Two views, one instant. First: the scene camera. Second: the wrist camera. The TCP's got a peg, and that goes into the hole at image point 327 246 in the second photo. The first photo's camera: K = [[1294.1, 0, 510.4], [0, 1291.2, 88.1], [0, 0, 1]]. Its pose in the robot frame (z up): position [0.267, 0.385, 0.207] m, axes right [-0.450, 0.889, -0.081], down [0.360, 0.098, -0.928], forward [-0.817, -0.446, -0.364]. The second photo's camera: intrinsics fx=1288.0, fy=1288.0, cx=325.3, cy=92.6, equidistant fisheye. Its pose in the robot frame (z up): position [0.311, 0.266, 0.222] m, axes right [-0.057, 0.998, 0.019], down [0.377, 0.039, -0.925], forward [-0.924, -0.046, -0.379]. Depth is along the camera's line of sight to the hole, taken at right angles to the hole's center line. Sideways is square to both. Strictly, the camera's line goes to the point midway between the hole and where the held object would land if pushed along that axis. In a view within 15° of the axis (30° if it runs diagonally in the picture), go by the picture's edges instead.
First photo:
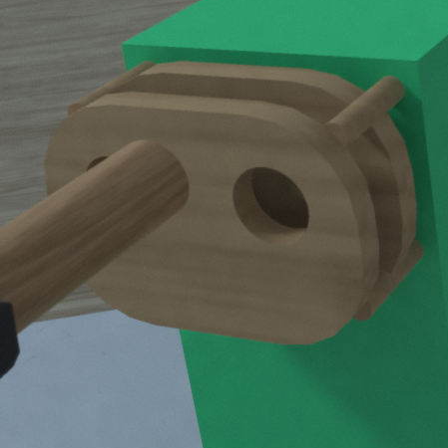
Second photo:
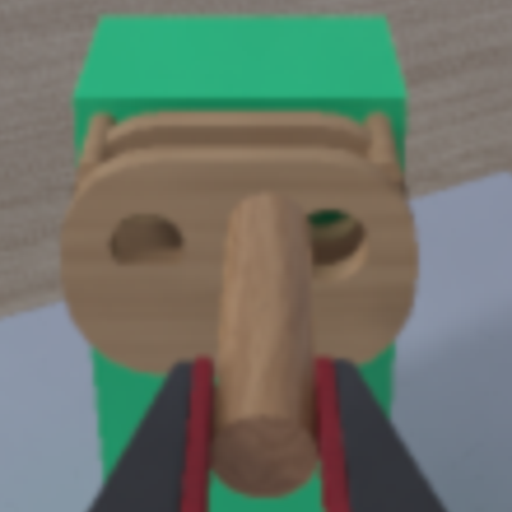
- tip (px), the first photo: (153, 177)
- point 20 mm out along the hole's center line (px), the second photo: (333, 308)
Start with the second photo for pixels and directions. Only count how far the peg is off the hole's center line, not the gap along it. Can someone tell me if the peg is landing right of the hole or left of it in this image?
It's landing left of it.
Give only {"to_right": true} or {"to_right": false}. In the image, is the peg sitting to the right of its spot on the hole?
{"to_right": false}
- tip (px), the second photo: (268, 229)
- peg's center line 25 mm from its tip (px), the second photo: (266, 315)
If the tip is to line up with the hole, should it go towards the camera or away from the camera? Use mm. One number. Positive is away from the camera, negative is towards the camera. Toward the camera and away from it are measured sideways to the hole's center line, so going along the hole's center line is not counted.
11.8
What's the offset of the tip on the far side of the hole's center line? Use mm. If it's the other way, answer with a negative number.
-11.8
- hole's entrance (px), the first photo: (270, 206)
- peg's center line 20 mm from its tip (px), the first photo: (67, 238)
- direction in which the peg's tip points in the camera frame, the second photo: [-0.03, -0.38, 0.92]
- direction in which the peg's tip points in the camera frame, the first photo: [0.37, -0.37, 0.85]
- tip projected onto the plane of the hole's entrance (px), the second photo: (268, 188)
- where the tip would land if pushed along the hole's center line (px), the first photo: (206, 139)
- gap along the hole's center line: 14.7 mm
